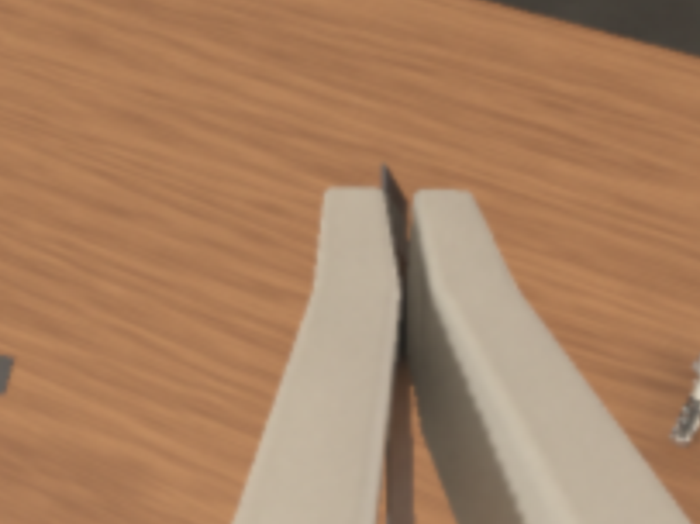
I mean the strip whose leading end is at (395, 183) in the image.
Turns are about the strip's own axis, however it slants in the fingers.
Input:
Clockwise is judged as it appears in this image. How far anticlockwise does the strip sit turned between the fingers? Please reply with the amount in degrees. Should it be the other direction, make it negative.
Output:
20
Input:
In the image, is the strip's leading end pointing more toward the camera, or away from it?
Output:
away
